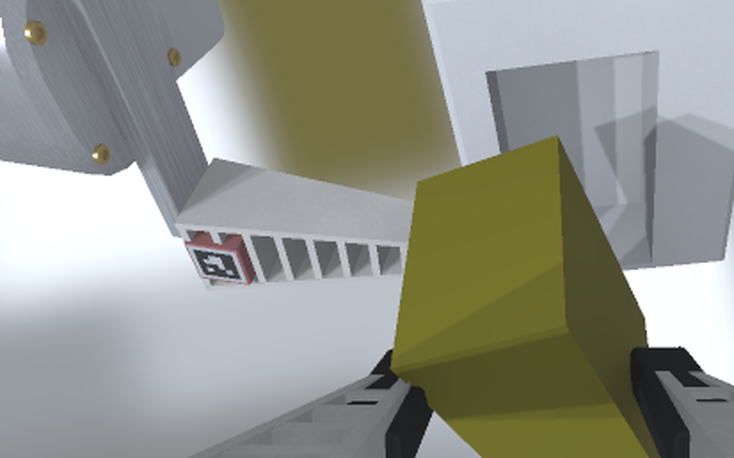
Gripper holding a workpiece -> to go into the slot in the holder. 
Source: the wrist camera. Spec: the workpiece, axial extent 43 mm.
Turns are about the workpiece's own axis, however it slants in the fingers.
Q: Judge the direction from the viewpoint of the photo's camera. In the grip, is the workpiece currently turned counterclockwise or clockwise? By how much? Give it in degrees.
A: Counterclockwise, 22°
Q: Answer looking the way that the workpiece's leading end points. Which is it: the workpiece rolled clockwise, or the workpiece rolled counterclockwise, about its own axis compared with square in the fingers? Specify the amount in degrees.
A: Counterclockwise, 22°
